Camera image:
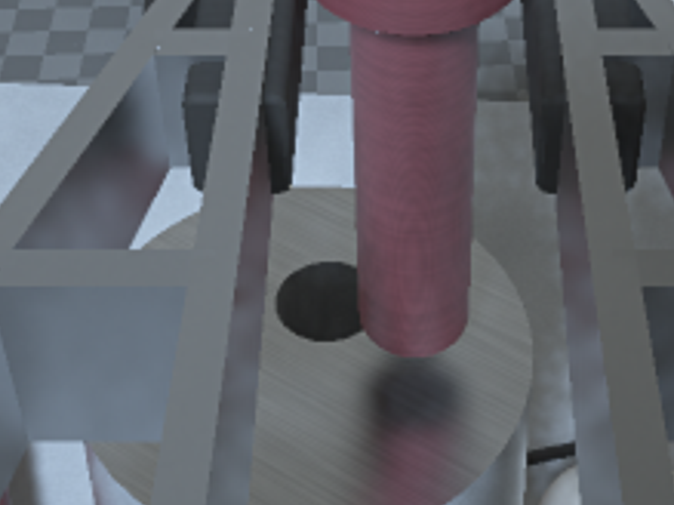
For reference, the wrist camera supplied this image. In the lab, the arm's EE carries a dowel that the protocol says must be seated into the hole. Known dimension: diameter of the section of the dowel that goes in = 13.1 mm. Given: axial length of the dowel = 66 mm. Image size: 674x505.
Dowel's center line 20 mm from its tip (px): (414, 198)
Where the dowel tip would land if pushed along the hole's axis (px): (413, 352)
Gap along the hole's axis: 7.3 mm
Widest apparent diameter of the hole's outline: 106 px
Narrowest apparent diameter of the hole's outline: 80 px
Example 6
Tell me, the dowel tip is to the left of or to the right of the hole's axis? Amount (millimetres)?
10.6 mm right
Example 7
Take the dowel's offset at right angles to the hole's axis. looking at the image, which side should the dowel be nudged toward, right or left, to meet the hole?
left
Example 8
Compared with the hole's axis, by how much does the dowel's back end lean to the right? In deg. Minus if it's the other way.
0
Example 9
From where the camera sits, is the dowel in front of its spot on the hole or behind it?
in front
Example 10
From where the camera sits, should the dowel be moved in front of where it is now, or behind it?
behind
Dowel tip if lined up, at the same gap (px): (326, 259)
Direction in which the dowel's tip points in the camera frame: [0.00, 0.79, 0.61]
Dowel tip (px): (414, 311)
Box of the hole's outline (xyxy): [274, 261, 380, 341]
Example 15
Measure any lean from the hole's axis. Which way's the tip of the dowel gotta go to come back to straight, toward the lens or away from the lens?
Toward
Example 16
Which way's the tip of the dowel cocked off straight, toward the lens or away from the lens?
Away
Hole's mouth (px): (327, 300)
